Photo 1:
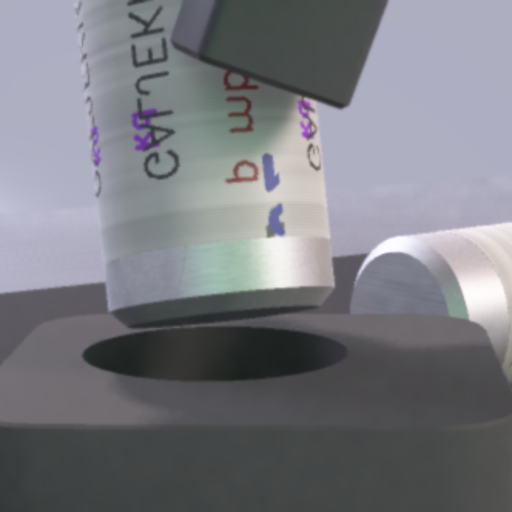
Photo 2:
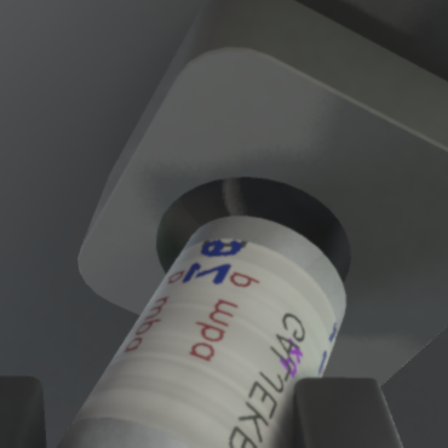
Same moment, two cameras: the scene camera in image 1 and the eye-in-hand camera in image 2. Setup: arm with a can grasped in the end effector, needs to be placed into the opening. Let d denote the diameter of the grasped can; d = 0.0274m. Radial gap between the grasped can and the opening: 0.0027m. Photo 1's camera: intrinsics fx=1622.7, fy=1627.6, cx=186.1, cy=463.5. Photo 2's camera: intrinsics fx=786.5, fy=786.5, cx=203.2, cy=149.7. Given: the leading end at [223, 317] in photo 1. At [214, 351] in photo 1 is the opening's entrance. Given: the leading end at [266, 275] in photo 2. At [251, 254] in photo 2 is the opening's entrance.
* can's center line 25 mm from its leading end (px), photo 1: [201, 109]
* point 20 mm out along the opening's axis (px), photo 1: [212, 187]
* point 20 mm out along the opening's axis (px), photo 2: [239, 347]
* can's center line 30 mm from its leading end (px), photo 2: [192, 423]
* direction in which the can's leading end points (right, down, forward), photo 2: [0.39, -0.54, 0.74]
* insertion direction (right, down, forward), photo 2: [0.14, -0.58, 0.80]
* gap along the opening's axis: 5 mm
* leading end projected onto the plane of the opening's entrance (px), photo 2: [268, 255]
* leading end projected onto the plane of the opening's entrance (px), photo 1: [223, 355]
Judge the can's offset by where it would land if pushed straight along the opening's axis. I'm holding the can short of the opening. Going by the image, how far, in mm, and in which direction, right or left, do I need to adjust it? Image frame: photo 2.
3 mm, left
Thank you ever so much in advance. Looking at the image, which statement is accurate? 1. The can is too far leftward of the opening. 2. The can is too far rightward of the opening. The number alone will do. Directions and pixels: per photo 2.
2
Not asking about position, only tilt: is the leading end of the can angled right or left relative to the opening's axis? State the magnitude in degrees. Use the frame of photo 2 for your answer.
right, 15 degrees
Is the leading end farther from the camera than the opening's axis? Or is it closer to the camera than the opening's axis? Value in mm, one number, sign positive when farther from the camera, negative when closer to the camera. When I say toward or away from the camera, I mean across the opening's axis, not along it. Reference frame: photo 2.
0
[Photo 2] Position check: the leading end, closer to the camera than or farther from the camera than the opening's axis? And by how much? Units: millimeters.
0 mm
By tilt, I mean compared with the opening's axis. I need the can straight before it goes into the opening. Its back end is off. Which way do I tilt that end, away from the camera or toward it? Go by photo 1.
Toward the camera.
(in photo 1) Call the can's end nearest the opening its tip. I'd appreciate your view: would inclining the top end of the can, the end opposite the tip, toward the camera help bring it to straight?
Yes
